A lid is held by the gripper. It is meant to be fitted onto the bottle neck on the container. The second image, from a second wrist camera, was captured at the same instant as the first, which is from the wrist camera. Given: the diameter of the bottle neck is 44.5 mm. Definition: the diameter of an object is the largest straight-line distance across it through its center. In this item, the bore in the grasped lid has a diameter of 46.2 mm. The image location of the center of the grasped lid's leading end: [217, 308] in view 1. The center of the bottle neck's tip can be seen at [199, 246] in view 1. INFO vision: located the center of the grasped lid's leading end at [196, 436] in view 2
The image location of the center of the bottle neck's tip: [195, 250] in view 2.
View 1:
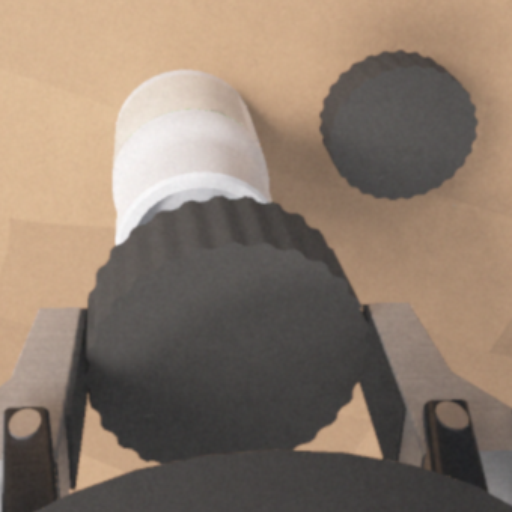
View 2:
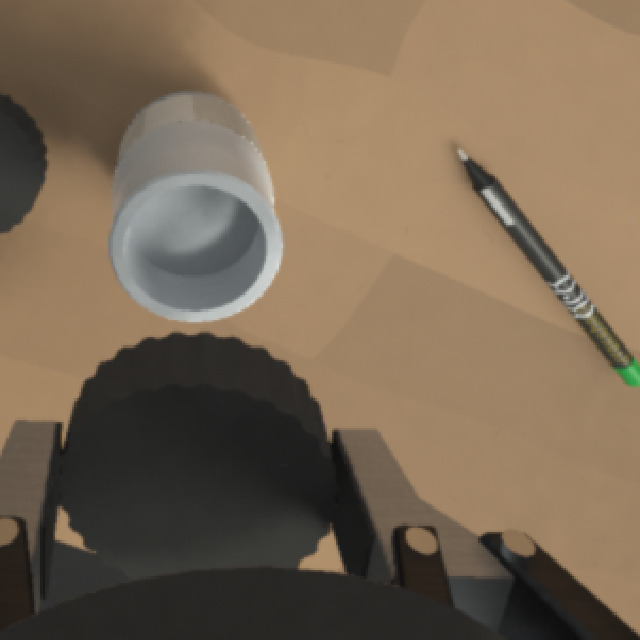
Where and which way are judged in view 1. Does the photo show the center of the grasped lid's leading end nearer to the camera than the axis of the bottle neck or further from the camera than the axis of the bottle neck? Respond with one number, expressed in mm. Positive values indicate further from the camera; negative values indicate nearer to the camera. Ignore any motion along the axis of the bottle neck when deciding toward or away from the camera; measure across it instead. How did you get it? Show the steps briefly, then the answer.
View 1: leading end at [217, 308], bottle neck at [199, 246]
View 2: leading end at [196, 436], bottle neck at [195, 250]
Let g be the gap along the axis, d the offset away from view 1's camera, and s the offset to the right in view 1
s ≈ 2.1 mm
In view 1 it looks 12.0 mm out along the axis: 0.62 g + 0.79 d - 0.01 s = 12.0
In view 2 it looks 37.3 mm out along the axis: 0.5 g - 0.87 d = 37.3
Solving: g = 42.7 mm, d = -18.3 mm
=> -18.3
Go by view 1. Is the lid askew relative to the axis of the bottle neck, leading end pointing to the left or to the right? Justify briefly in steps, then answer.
Leading end at [217, 308]
10 mm back along its center line: [226, 347]
If it were straight, that would be at [223, 348]
The difference has a component of 2.8 px to the right
At about 5.42 px/mm, that's 2.8 / 5.42 = 0.5 mm
Its tail end leans asin(0.5 / 10) = 3° that way, so its leading end points to the left
=> left
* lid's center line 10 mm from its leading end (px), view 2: [195, 477]
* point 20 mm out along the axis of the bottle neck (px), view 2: [197, 295]
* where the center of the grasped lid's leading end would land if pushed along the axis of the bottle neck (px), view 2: [191, 312]
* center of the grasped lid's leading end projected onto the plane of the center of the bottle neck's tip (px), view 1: [198, 186]
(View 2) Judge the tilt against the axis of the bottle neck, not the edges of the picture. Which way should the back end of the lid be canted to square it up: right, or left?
It should be canted right.
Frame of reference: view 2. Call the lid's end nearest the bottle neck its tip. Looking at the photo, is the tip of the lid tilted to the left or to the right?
To the right.
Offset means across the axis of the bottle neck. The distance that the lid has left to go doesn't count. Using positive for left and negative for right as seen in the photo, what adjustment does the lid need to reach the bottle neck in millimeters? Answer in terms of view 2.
-1.8 mm
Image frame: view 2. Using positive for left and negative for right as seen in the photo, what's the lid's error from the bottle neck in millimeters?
+1.8 mm
